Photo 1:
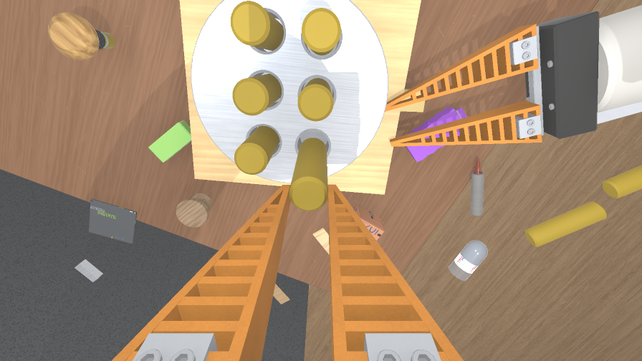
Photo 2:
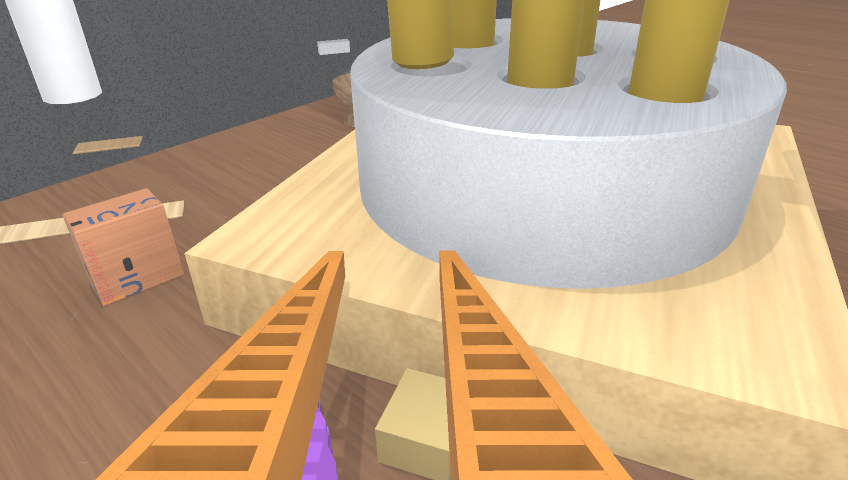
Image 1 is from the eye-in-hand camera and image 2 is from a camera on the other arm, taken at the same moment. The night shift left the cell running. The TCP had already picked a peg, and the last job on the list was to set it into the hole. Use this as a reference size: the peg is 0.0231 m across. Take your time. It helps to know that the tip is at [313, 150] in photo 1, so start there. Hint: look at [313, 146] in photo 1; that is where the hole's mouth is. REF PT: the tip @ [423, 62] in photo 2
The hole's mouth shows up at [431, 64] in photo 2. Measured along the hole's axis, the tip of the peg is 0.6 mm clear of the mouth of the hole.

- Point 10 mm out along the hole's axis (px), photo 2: [431, 36]
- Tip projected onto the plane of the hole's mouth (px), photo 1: [313, 150]
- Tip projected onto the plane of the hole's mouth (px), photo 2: [423, 63]
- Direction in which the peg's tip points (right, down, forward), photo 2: [0.07, 0.85, 0.53]
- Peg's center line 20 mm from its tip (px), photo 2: [420, 5]
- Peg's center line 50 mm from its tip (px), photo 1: [310, 174]
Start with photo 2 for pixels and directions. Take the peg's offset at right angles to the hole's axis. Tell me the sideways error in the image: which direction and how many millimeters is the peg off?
Left, 3.0 mm
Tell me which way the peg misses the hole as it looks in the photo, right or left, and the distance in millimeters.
Left, 3.0 millimeters
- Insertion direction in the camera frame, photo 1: [0.01, -0.38, 0.93]
